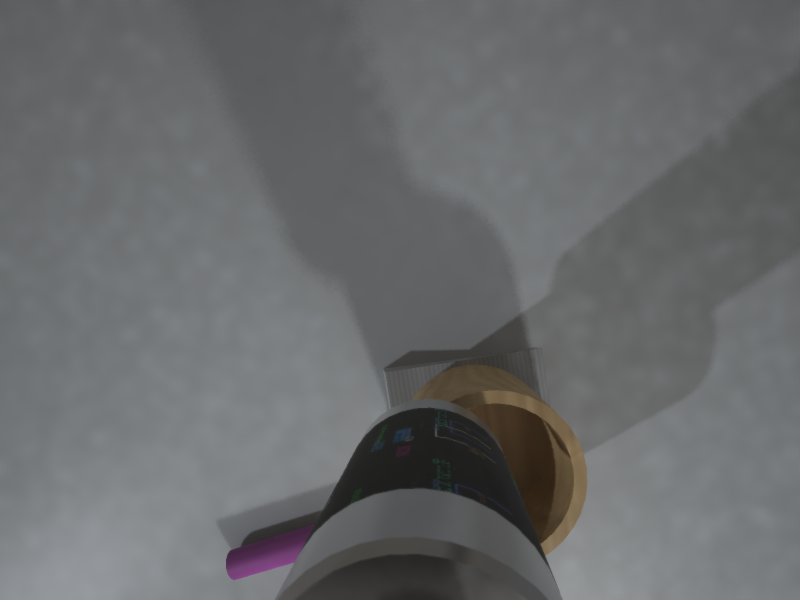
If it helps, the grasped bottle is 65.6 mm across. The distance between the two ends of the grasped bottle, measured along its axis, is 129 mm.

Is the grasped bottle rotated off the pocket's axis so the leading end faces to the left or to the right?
Right
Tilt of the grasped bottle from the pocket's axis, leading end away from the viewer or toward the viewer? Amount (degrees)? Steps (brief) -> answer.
If it were straight, the grasped bottle would be seen about 24° from end-on
It's seen about 21° from end-on
Its tail end leans 24 - 21 = 3° toward the viewer, so its leading end points away from the viewer
Answer: 3° away
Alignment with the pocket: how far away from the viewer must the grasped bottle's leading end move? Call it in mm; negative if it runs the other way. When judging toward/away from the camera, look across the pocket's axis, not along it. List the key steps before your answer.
Leading end at (429, 474), pocket at (494, 481)
Gap along the axis ≈ 4.9 mm
Pushed straight in, it lands at (428, 469)
Its miss has a component of 29.6 px toward the viewer
Scale that way ≈ 2.22 px/mm
Offset = 29.6 / 2.22 = 13.3 mm
Answer: 13.3
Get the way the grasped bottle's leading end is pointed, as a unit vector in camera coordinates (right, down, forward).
[0.08, -0.01, 1.00]
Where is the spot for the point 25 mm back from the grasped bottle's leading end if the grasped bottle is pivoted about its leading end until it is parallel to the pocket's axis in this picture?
(433, 502)
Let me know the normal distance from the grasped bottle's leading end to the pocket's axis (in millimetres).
29.4
